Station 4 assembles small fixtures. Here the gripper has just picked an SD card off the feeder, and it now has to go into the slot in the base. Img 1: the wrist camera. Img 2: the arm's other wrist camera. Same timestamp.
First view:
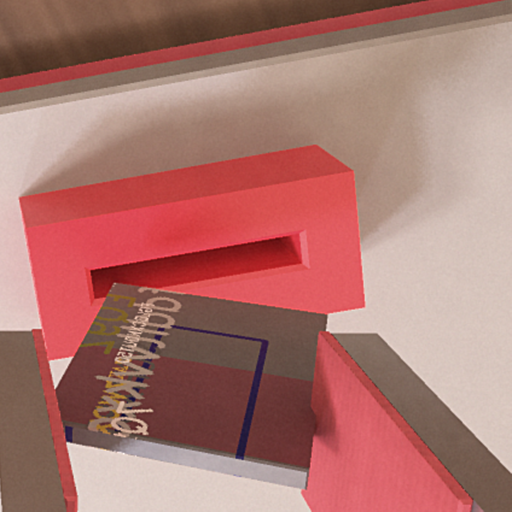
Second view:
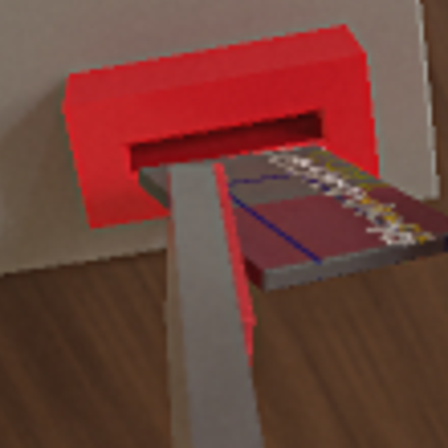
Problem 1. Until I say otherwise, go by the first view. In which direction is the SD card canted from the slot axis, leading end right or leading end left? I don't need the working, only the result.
Right
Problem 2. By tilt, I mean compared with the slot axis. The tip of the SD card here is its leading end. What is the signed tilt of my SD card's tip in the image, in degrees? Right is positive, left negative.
21°
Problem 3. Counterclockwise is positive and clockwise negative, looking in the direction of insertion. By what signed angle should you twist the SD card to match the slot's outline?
+11°
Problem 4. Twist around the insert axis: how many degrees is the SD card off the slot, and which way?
11°, clockwise
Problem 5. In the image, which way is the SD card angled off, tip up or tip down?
Tip up
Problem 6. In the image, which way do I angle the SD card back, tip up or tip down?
Tip down
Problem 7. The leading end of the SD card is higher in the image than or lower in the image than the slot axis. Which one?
Lower
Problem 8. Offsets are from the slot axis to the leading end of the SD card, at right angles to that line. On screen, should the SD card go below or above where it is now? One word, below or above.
above
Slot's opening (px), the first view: (197, 268)
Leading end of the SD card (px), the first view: (217, 305)
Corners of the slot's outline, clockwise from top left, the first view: (90, 271), (301, 235), (304, 265), (95, 301)
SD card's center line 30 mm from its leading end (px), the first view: (171, 442)
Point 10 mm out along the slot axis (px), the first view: (216, 298)
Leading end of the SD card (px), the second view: (229, 163)
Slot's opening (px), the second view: (225, 144)
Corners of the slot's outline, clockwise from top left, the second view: (125, 147), (320, 112), (324, 140), (131, 174)
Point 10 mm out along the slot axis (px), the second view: (232, 174)
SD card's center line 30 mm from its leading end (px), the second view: (362, 253)
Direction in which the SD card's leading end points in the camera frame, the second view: [-0.35, -0.19, 0.92]
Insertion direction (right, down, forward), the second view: [0.01, -0.28, 0.96]
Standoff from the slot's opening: 9.3 mm
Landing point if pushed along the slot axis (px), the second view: (223, 135)
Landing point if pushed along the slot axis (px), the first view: (199, 277)
